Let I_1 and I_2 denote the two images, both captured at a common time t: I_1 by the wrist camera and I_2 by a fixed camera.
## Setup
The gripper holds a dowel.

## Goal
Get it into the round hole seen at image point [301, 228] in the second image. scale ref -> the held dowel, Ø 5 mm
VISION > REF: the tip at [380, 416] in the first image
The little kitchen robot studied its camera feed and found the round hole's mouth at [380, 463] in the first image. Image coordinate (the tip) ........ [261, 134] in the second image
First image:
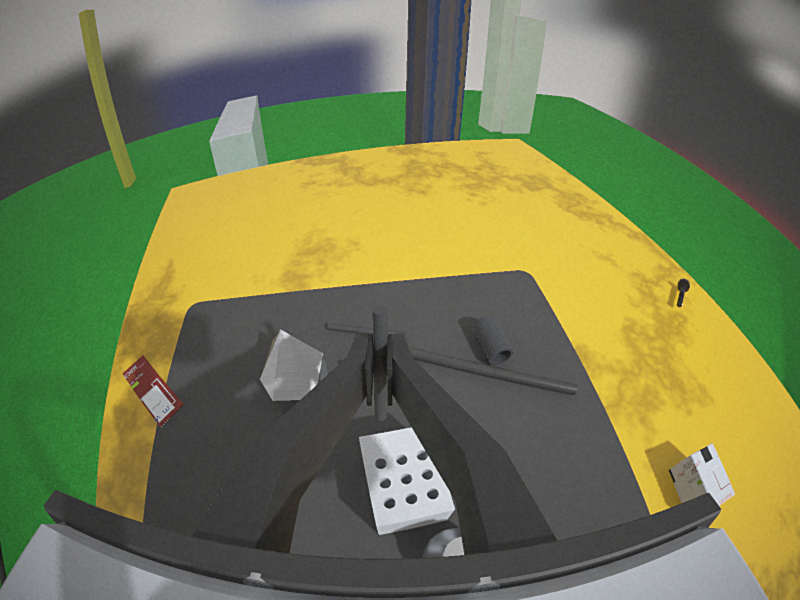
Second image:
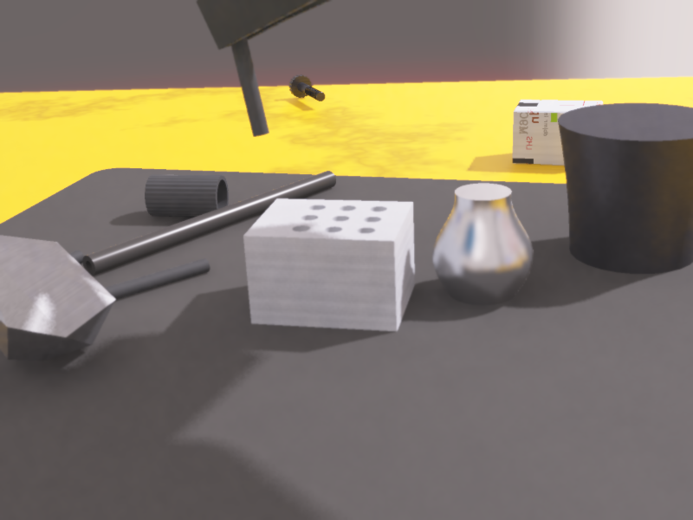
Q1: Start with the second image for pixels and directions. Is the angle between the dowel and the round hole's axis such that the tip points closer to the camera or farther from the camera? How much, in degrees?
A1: 6.4° closer

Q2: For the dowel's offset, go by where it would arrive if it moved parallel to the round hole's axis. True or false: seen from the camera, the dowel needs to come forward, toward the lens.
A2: True

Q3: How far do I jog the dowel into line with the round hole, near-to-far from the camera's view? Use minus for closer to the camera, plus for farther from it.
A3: -6.1 mm
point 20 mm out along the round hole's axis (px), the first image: [379, 448]
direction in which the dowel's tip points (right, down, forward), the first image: [-0.03, 0.83, 0.56]
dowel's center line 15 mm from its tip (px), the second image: [249, 84]
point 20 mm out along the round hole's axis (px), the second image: [296, 164]
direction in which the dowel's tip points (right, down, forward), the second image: [0.21, 0.94, 0.27]
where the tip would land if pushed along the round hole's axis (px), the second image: [268, 224]
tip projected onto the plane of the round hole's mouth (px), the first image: [382, 441]

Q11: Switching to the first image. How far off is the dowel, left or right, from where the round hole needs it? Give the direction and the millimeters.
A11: 1.5 mm right

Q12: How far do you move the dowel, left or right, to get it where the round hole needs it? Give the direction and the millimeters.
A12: 1.5 mm left
